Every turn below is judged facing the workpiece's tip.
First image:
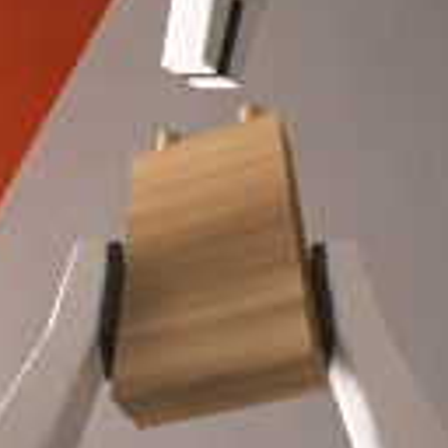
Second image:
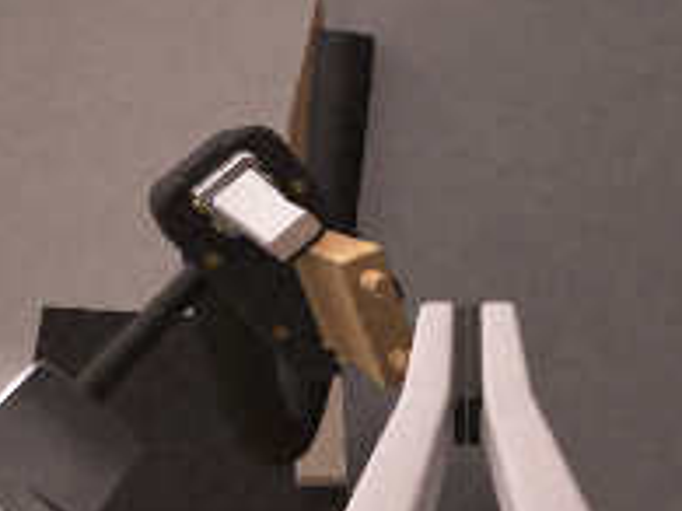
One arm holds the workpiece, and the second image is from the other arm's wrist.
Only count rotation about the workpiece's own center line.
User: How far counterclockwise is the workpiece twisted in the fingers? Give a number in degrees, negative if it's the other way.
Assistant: -20
